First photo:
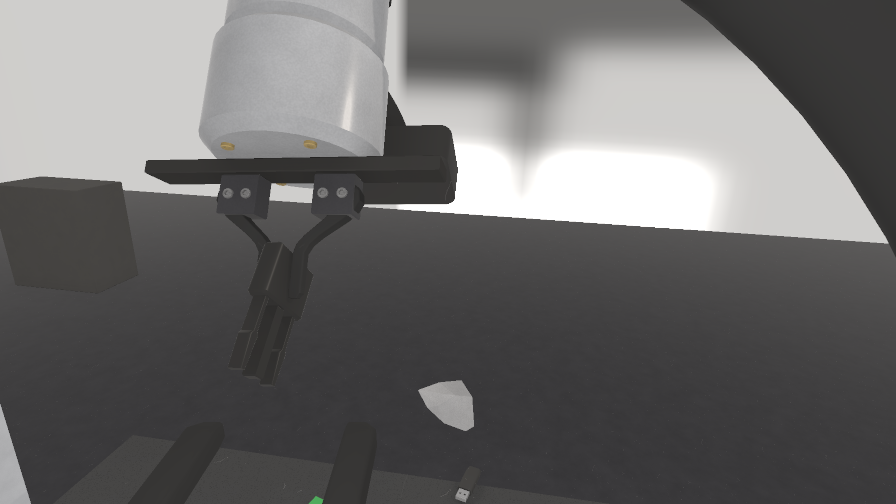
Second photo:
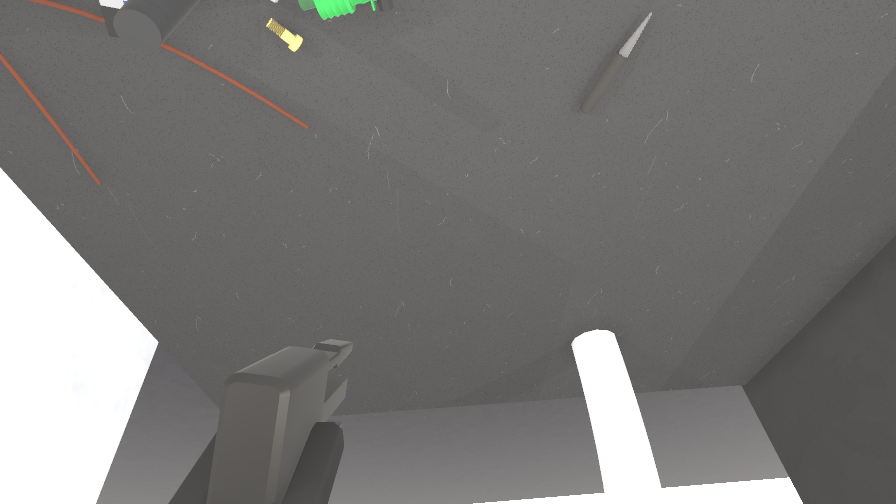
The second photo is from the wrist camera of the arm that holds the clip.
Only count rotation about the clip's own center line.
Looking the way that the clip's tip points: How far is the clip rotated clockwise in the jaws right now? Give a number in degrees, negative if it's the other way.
8
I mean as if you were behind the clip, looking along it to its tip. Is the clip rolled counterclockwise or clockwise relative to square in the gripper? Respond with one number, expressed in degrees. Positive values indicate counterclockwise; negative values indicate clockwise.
-8
